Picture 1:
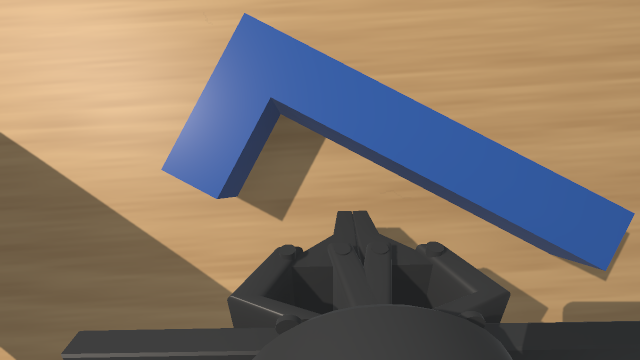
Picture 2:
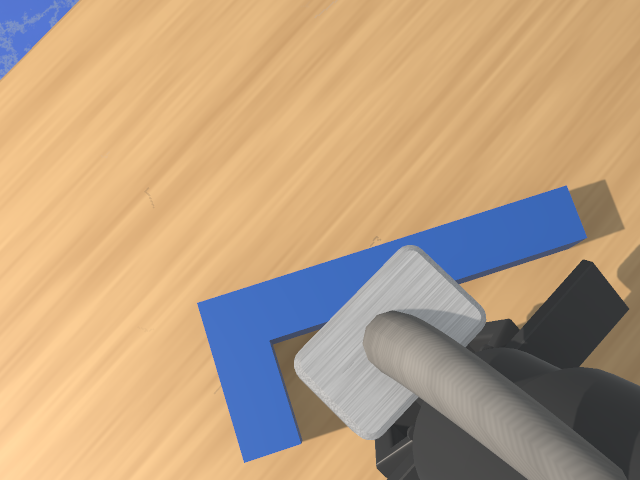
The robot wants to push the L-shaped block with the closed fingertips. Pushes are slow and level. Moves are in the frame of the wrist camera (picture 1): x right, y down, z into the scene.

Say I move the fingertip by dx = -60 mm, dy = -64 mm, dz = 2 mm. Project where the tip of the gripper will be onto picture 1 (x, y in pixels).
(190, 66)

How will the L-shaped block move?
It slides, and turns clockwise by about 20° (seen from above).

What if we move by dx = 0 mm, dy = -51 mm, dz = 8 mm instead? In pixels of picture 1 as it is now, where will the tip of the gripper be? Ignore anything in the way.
(349, 105)

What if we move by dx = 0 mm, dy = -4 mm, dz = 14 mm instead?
(347, 220)

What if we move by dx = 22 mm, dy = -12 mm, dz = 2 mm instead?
(411, 204)

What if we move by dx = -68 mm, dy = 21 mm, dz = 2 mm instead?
(168, 291)
